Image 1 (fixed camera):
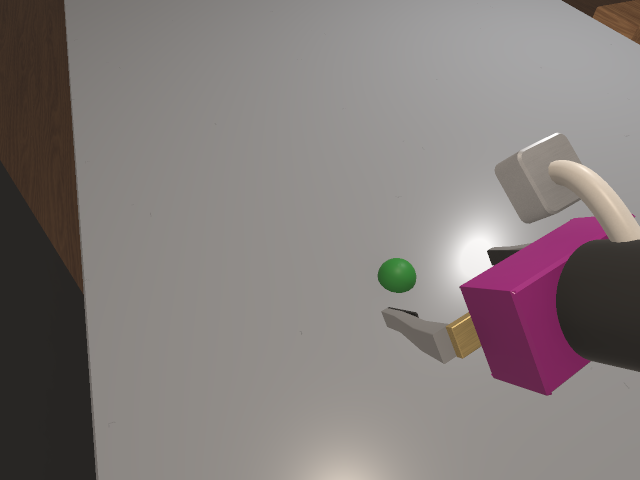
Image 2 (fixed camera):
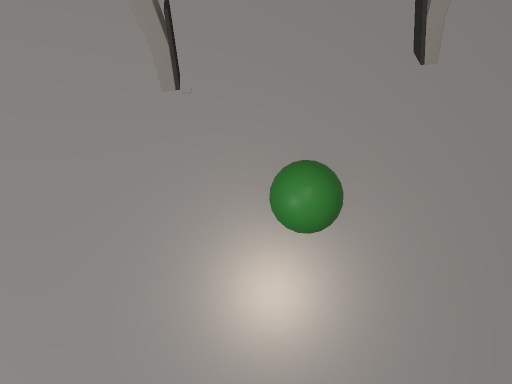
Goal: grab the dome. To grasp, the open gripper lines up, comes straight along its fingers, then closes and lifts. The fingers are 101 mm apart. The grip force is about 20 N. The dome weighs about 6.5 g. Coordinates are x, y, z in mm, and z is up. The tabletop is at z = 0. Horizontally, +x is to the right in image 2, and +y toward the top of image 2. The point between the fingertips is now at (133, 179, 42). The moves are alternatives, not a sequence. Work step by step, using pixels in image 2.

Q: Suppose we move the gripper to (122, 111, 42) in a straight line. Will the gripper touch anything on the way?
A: Path of the gripper's tip: (298, 70) to (273, 227)
Height above the table: 42 mm to 42 mm
Nothing is in the way.
Answer: No

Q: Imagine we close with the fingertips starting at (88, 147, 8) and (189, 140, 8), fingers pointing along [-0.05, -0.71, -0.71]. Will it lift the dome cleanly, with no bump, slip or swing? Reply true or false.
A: Open fingertips: (198, 161) and (417, 176)
Their height above the table: 8 mm
Way in: clear.
The fingers overlap it by 3 mm from their tips.
They meet a corner or a slope.
That's too steep for friction to hold.
Answer: false
